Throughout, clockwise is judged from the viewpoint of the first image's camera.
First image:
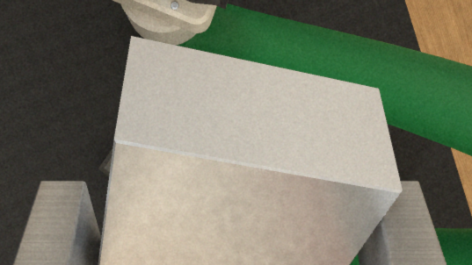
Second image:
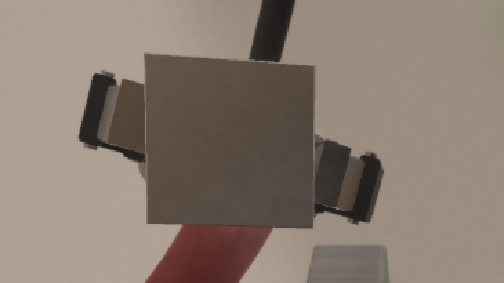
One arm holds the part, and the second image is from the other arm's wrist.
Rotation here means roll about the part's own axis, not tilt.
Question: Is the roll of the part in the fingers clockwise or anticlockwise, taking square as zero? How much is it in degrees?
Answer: clockwise, 14°
